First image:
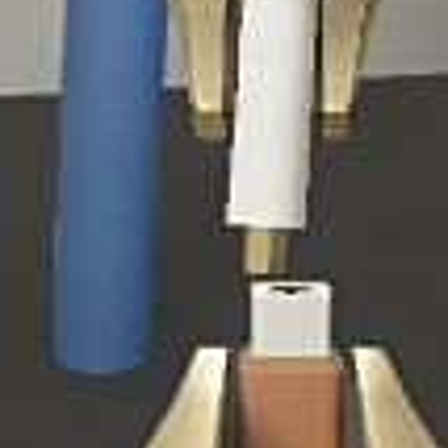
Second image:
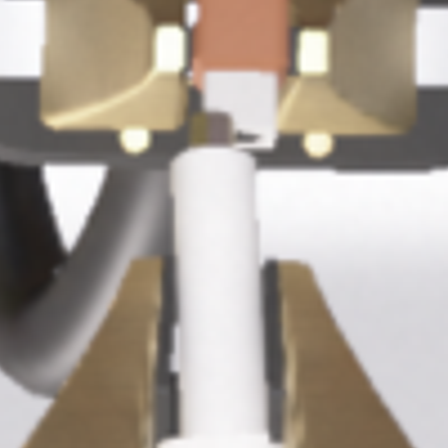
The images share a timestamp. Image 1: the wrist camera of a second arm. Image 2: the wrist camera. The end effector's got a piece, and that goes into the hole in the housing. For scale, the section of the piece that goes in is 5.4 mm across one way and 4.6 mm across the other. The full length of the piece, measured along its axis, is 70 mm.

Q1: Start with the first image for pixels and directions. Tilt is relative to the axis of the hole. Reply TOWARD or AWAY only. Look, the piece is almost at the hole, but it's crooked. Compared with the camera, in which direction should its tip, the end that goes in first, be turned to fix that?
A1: AWAY
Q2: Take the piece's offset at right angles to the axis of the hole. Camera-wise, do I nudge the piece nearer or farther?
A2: nearer
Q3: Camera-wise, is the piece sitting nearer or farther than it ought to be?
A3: farther
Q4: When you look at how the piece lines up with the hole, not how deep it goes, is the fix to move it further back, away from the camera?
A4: No
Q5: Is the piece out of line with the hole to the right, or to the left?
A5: left
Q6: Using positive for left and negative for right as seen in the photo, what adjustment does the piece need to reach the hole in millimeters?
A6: -3.3 mm
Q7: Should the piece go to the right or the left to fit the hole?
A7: It should go to the right.
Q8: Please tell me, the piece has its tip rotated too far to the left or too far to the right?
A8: Too far to the left.
